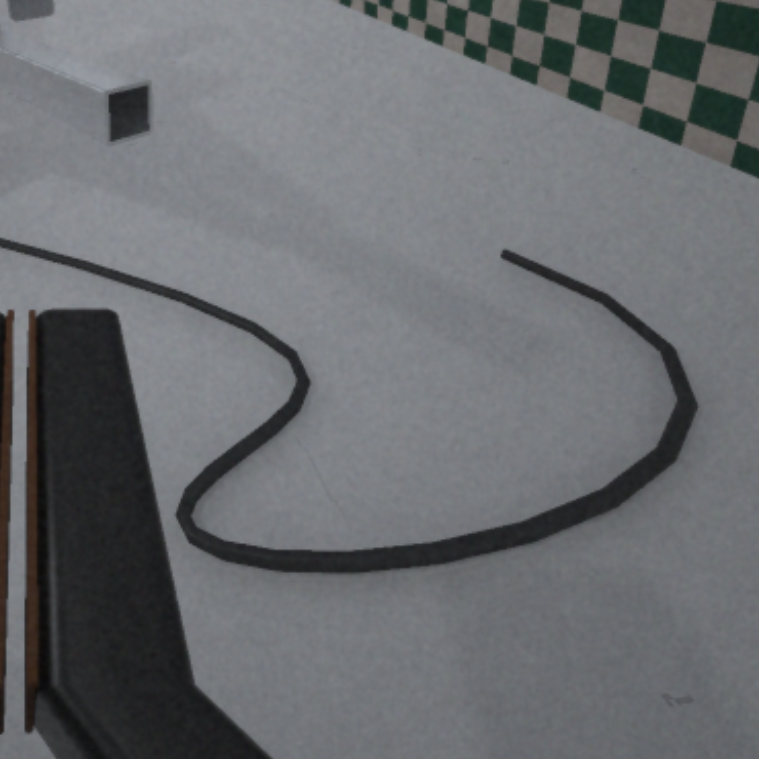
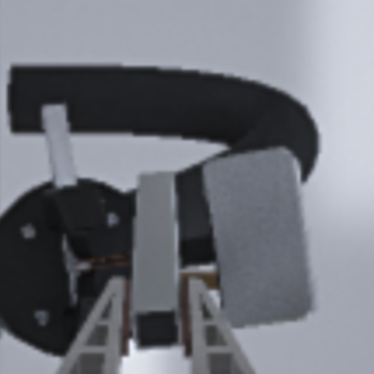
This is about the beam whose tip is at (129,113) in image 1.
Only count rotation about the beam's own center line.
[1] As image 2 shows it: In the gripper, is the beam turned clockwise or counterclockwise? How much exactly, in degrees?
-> 6 degrees counterclockwise

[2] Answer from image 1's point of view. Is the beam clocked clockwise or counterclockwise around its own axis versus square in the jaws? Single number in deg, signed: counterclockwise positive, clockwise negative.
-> -6

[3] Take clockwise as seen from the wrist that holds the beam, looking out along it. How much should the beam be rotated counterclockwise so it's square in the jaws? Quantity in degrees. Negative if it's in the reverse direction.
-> -6
